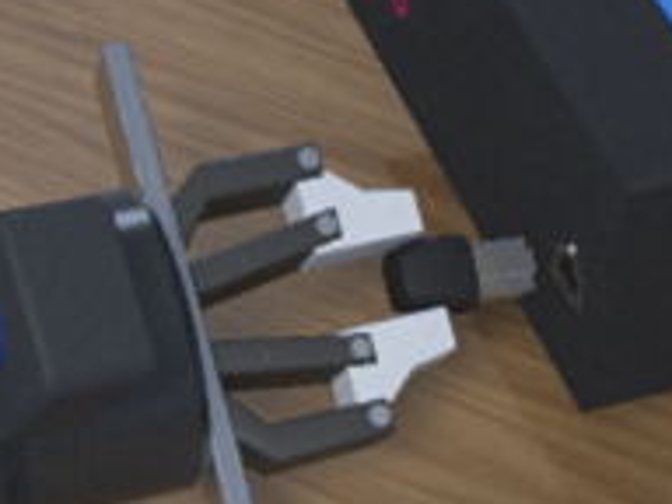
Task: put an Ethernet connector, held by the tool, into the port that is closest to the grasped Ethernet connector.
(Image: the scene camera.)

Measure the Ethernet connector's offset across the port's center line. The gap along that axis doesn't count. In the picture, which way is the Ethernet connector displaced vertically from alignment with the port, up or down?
Up
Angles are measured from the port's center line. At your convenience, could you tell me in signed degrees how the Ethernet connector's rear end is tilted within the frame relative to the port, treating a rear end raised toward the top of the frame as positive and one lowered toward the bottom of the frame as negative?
+6°
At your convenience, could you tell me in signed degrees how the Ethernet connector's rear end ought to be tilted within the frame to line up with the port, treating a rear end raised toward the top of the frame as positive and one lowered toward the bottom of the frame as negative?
-6°
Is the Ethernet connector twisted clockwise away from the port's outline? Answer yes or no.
Yes
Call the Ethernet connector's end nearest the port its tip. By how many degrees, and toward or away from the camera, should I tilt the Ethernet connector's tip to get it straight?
11 degrees, toward the camera.
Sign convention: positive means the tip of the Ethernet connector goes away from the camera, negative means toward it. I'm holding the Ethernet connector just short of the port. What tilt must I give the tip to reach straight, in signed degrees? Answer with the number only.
-11
